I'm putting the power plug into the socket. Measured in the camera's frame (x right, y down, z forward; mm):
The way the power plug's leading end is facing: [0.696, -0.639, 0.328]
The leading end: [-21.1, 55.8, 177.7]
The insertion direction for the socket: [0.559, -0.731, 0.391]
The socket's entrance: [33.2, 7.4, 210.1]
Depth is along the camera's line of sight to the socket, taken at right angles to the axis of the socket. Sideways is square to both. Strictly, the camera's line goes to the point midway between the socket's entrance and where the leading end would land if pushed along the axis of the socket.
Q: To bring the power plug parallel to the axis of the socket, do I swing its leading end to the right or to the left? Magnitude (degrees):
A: left, 9.9°
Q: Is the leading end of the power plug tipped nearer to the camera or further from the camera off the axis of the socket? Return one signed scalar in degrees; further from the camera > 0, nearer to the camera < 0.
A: -2.4
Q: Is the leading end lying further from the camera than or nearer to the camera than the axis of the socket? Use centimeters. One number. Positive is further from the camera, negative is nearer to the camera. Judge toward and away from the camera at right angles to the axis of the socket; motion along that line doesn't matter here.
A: -0.36
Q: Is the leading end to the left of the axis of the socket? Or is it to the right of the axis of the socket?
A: left
